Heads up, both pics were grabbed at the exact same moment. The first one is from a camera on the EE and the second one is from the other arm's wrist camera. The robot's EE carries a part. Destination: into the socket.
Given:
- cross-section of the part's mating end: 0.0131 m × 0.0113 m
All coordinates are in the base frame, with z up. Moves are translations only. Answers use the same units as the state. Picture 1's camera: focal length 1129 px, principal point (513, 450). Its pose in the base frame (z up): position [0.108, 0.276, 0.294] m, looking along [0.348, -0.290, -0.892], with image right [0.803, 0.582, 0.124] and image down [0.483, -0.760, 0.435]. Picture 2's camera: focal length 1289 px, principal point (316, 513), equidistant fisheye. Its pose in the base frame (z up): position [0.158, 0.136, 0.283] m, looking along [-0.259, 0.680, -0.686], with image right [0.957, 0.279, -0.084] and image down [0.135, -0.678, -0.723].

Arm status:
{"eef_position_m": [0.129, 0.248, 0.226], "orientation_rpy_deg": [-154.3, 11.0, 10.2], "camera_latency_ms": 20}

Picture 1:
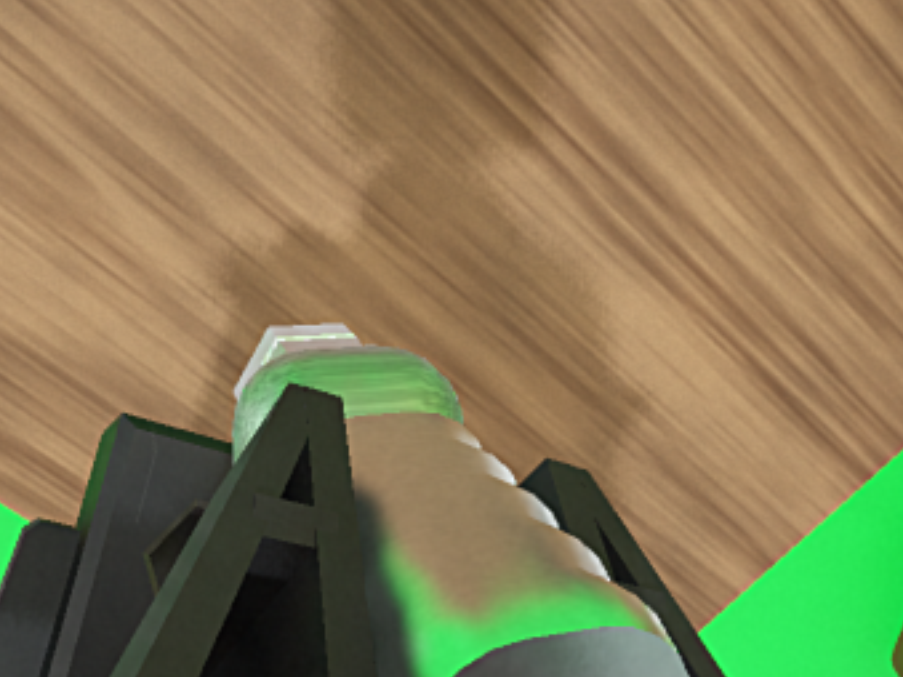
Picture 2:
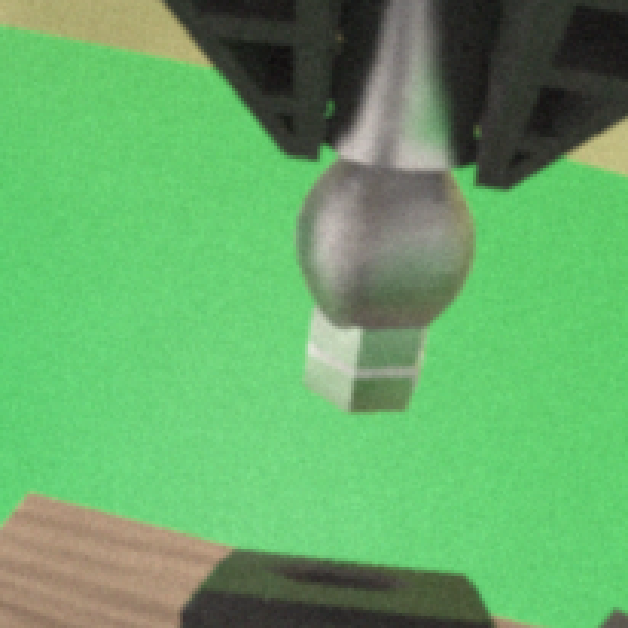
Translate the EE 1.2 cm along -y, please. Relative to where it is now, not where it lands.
[0.000, -0.012, 0.000]
